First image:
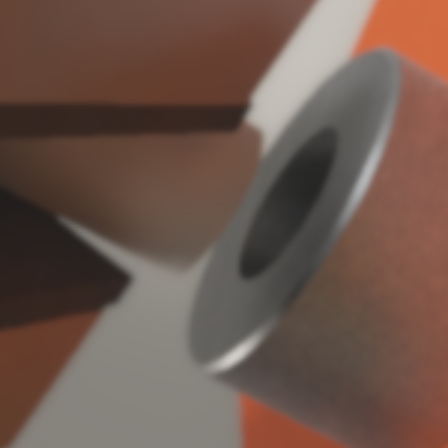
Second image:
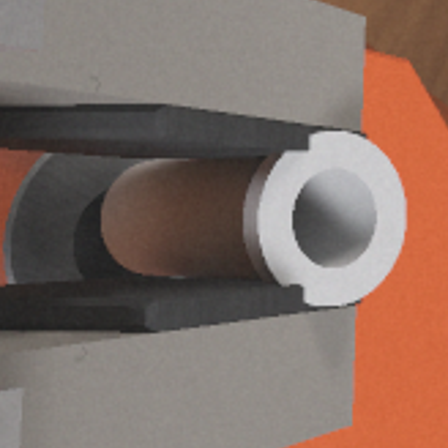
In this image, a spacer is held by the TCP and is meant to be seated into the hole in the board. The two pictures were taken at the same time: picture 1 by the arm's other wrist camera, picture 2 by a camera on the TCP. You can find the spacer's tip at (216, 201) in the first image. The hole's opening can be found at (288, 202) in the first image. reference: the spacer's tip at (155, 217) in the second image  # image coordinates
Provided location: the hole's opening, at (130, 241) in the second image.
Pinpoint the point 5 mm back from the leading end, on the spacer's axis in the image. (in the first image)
(143, 161)

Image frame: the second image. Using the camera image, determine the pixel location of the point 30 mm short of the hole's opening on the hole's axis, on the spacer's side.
(333, 246)

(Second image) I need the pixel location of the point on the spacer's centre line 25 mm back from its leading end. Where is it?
(326, 218)

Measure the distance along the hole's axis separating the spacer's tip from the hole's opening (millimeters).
4 mm

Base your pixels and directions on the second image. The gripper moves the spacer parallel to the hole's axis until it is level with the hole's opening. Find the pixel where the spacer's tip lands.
(134, 217)

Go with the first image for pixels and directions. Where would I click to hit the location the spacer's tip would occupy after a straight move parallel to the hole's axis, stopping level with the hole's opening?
(267, 229)

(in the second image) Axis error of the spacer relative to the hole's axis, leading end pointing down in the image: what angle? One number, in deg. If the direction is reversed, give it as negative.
0

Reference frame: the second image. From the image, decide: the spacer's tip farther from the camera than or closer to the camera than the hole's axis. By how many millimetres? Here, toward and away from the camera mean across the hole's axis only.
0 mm

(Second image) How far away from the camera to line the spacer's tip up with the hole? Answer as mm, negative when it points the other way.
0

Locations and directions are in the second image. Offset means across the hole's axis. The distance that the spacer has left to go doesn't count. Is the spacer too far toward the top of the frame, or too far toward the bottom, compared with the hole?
Too far toward the top
